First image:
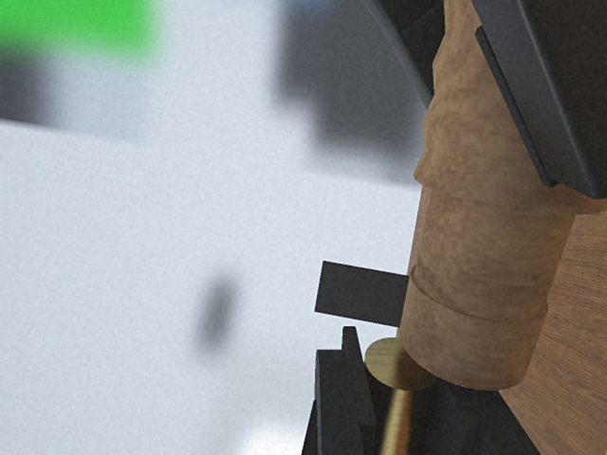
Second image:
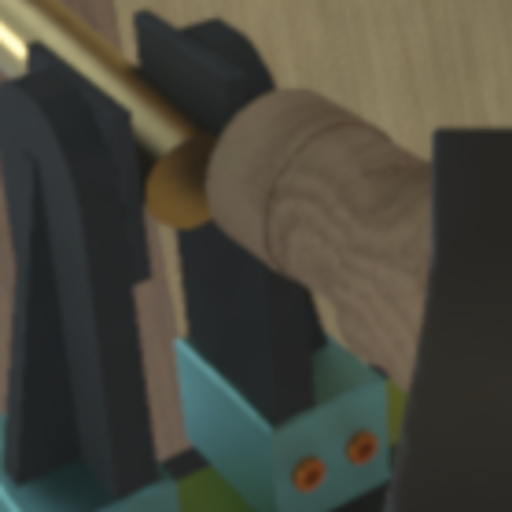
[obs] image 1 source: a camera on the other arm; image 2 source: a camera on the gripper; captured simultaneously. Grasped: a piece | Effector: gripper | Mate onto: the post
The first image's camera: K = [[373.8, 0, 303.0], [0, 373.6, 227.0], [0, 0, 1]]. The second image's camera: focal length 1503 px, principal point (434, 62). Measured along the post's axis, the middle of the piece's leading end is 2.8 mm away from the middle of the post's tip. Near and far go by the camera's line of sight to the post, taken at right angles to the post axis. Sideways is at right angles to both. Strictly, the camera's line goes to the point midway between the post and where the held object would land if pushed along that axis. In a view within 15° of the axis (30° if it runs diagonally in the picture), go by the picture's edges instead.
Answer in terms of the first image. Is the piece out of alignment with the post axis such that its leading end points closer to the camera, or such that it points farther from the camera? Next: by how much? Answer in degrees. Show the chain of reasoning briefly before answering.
If it were straight, the piece would be seen about 52° from end-on
It's seen about 56° from end-on
Its rear end leans 56 - 52 = 4° farther from the camera, so its leading end points closer to the camera
=> Closer, 4 degrees
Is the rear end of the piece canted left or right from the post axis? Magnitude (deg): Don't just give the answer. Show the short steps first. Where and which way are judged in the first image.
Leading end at (459, 346)
30 mm back along its center line: (510, 151)
If it were straight, that would be at (505, 153)
The difference has a component of 6.1 px right
At about 9.05 px/mm, that's 6.1 / 9.05 = 0.7 mm
Its rear end leans asin(0.7 / 30) = 1° that way, so its leading end points left
=> Right, 1 degree
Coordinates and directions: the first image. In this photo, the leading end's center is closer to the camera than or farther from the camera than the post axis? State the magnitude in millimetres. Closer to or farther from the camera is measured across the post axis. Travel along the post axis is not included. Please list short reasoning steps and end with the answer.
The first image: leading end at (459, 346), post at (400, 361)
The second image: leading end at (276, 165), post at (193, 182)
Let g be the gap along the axis, d the offset away from the first image's camera, and s the offset to the right in the first image
s ≈ 7.8 mm
In the first image it looks 4.3 mm out along the axis: 0.74 g + 0.67 d - 0.06 s = 4.3
In the second image it looks 5.4 mm out along the axis: 0.66 g - 0.38 d + 0.64 s = 5.4
Solving: g = 2.9 mm, d = 3.9 mm
=> Farther, 3.9 mm
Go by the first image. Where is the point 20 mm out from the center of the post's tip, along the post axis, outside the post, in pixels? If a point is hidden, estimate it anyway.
(419, 248)
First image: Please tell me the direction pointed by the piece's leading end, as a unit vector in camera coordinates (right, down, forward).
[-0.07, 0.93, 0.36]
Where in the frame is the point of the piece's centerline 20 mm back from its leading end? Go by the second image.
(390, 239)
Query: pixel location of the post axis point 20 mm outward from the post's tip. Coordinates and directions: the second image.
(293, 272)
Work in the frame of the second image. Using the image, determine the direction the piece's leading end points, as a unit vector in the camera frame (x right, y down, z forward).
[-0.64, -0.32, 0.69]
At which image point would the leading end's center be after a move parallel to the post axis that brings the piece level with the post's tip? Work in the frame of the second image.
(263, 154)
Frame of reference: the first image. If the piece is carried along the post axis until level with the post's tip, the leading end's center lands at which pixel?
(455, 360)
